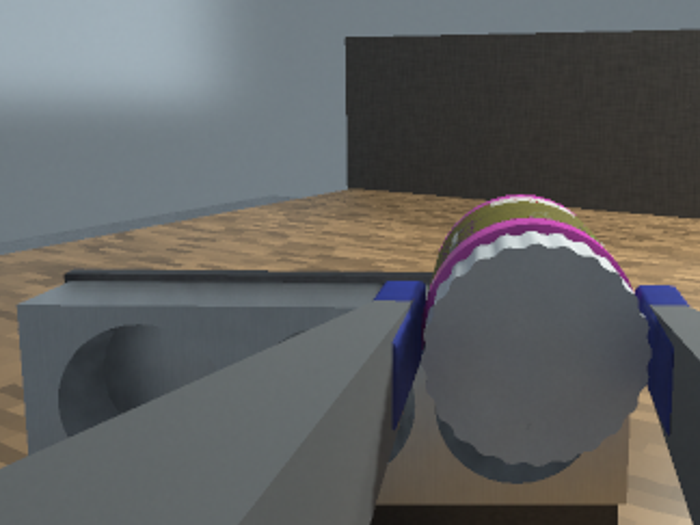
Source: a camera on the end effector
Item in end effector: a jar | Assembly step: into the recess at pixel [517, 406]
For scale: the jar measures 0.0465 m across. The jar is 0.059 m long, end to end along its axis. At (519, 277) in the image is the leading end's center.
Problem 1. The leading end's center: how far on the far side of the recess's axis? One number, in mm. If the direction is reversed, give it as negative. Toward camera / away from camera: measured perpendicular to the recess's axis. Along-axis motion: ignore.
-39.2

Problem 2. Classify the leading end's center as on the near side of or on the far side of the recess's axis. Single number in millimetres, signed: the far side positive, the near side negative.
-39.2

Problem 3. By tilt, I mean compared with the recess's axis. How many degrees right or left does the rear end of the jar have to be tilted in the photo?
1.9° left.

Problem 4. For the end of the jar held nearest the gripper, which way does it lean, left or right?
right
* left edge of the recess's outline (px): (435, 413)
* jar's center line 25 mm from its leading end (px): (525, 304)
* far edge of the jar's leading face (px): (524, 350)
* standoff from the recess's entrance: 3.4 mm
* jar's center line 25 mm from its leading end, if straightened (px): (522, 304)
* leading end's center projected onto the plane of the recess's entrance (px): (518, 273)
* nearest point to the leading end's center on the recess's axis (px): (518, 412)
